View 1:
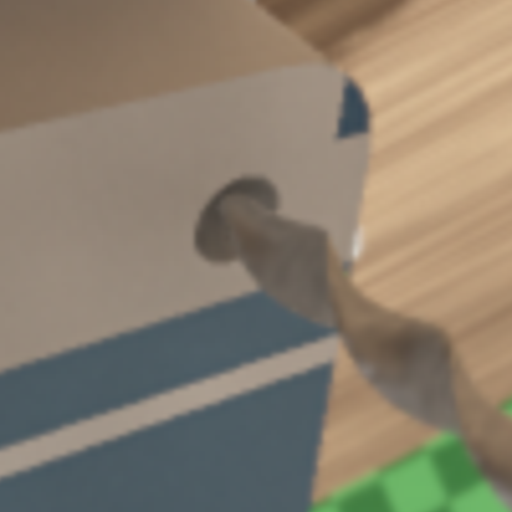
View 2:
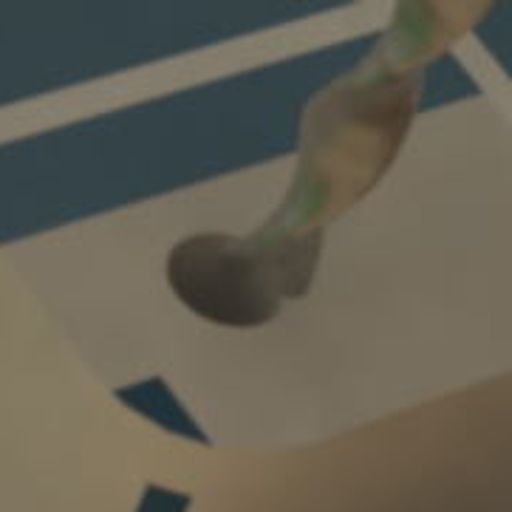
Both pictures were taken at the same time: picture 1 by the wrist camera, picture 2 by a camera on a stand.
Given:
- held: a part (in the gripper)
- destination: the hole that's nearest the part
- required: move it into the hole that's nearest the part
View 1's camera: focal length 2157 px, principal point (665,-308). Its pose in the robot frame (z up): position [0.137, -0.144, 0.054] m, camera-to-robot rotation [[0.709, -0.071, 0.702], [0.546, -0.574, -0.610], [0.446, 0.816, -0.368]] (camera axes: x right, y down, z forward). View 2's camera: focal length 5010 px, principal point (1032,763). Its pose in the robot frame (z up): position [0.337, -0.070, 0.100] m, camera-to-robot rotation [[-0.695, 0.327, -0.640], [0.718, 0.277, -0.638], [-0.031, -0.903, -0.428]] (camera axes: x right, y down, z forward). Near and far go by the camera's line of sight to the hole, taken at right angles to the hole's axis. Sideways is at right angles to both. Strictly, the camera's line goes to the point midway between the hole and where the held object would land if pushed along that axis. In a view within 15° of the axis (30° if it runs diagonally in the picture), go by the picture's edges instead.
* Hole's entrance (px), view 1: (237,219)
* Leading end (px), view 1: (245,216)
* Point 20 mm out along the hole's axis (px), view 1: (445,406)
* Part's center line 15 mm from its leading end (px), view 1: (388,340)
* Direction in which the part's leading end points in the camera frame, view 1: [-0.64, -0.26, 0.72]
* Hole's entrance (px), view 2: (226,279)
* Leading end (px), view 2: (262,274)
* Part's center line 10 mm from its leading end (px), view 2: (344,141)
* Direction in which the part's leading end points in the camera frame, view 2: [-0.48, 0.54, 0.69]
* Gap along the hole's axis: 2 mm
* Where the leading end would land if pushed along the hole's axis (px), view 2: (252,295)
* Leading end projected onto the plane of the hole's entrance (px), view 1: (230,203)

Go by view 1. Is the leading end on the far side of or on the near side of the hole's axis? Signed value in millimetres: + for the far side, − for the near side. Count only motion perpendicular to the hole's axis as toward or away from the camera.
-1

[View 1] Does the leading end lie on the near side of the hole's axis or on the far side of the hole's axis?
Near side

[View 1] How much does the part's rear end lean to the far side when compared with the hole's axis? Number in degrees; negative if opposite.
-6

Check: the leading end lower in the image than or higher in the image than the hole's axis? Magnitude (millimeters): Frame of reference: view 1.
0 mm
